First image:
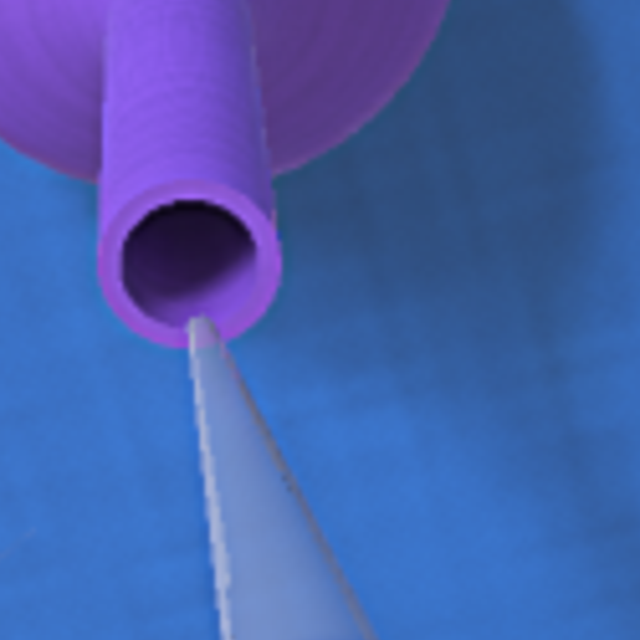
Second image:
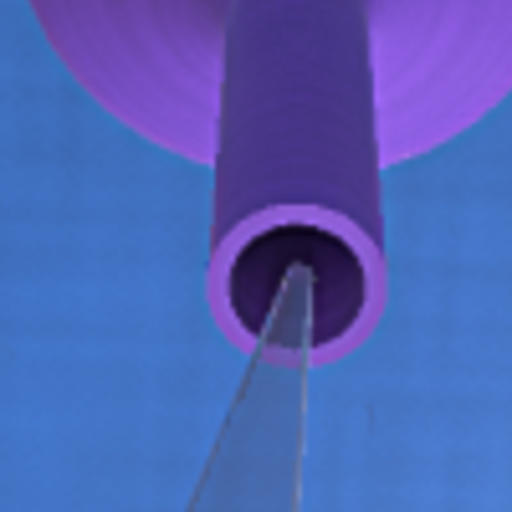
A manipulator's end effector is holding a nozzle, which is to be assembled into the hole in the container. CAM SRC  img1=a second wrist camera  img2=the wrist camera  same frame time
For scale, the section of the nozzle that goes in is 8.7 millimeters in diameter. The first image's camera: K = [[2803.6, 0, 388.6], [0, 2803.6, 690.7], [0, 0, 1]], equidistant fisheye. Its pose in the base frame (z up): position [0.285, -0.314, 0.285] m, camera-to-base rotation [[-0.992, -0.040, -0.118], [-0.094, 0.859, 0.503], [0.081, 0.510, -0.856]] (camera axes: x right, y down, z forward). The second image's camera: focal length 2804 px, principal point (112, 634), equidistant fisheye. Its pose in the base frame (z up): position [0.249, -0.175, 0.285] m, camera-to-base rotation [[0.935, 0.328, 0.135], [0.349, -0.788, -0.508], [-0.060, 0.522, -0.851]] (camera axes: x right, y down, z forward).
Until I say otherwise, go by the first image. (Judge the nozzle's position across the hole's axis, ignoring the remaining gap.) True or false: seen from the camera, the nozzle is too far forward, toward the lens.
False

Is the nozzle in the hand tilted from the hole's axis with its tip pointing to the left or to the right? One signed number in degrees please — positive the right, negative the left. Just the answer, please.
-5.3

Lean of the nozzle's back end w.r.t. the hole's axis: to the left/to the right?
right

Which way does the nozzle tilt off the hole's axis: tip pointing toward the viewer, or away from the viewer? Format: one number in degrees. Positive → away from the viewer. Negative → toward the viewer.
+1.1
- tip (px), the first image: (201, 328)
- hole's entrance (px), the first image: (189, 264)
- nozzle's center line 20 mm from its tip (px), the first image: (240, 457)
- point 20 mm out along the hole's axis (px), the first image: (195, 392)
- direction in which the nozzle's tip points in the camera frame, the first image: [-0.17, -0.49, 0.86]
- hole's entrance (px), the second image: (297, 287)
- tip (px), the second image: (300, 276)
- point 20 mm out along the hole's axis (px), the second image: (296, 425)
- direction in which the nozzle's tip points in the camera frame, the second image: [0.15, -0.51, 0.84]
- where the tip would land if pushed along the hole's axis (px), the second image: (300, 249)
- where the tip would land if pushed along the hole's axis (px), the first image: (199, 302)
